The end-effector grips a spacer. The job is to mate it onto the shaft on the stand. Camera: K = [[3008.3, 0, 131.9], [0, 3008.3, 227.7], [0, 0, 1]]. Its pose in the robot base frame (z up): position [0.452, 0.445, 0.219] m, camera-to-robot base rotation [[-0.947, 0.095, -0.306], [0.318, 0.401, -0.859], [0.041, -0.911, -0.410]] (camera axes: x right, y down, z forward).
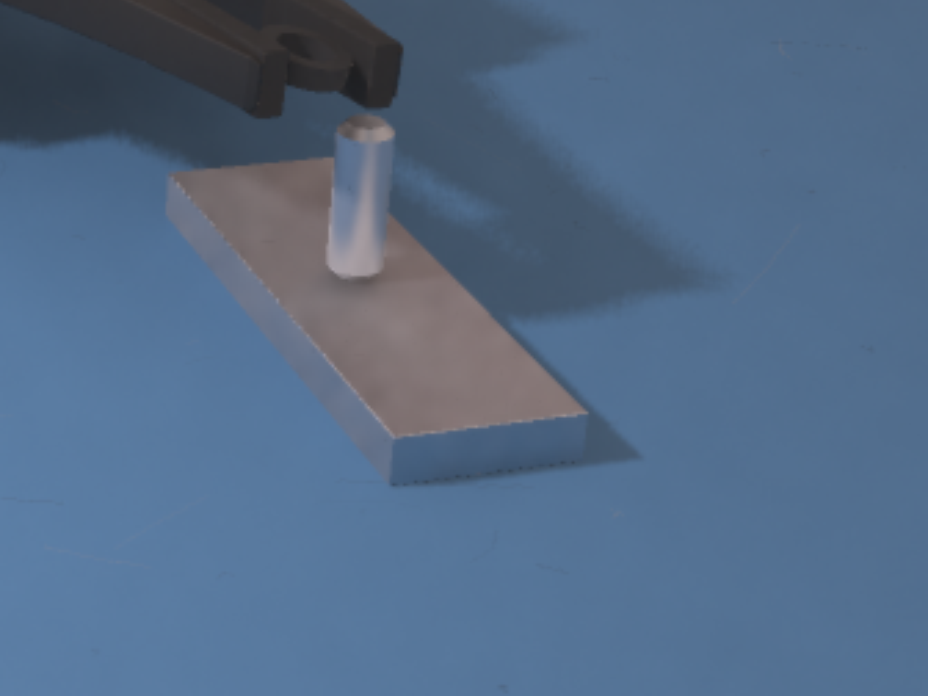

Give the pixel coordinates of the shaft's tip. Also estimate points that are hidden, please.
[366, 121]

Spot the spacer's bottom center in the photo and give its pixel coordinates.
[298, 70]

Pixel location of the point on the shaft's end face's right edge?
[385, 123]

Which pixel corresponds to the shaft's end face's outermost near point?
[366, 129]

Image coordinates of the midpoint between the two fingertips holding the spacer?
[328, 80]

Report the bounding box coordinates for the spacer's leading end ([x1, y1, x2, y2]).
[251, 47, 344, 93]

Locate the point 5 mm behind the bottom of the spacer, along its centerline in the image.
[305, 47]

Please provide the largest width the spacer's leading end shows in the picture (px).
97 px

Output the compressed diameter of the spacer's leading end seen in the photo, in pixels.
35 px

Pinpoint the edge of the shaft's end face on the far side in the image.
[366, 114]

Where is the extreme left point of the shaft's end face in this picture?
[347, 120]

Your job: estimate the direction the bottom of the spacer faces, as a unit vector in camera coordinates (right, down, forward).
[-0.27, 0.86, 0.43]

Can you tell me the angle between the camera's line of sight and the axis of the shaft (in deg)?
68 degrees

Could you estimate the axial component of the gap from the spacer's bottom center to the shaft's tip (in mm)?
10.2 mm

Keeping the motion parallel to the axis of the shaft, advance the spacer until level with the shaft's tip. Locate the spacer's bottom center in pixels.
[294, 117]

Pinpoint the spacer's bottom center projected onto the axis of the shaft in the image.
[370, 73]

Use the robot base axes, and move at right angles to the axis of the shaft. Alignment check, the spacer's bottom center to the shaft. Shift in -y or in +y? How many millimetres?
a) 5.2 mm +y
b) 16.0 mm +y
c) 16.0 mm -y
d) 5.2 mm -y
a

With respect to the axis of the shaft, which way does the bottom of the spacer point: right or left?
left

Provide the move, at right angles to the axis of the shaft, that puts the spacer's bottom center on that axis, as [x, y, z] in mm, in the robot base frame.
[-13.3, 5.2, 0.0]

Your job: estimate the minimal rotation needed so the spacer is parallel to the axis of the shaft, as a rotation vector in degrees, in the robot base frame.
[6, 12, 0]

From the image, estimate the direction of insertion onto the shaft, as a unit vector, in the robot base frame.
[0.00, 0.00, -1.00]

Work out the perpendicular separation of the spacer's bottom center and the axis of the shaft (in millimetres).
14.3 mm
